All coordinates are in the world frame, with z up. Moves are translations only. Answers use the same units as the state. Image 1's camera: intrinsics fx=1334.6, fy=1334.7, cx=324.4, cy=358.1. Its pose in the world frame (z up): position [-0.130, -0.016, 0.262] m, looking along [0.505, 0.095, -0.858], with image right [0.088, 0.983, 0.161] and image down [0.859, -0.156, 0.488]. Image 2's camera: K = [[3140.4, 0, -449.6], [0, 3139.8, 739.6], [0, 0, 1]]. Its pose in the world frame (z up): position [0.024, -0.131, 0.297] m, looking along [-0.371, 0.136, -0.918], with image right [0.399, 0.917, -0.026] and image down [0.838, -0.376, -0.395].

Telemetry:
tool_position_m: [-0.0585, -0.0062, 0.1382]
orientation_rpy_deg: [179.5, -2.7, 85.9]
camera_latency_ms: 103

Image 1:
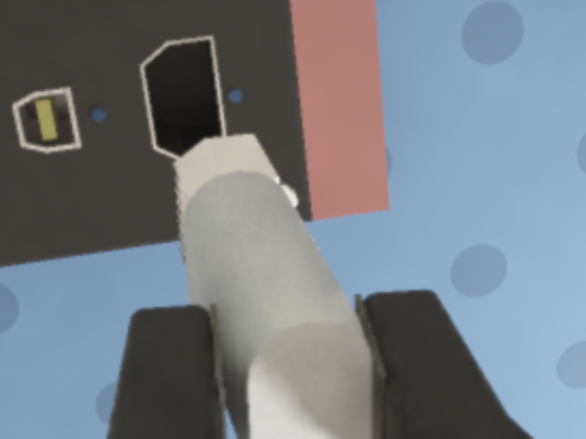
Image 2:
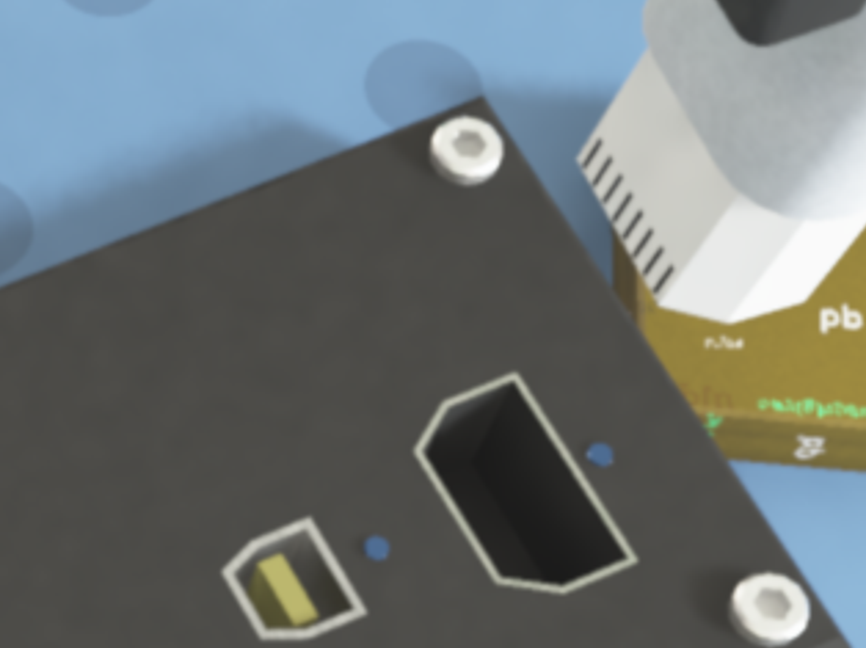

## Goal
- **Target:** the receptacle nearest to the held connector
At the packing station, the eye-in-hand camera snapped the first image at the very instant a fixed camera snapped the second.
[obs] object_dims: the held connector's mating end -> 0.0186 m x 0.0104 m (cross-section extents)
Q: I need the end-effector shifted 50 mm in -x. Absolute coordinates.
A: [-0.1085, -0.0062, 0.1382]
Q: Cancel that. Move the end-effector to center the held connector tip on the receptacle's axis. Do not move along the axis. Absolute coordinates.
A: [-0.0585, -0.0076, 0.1382]
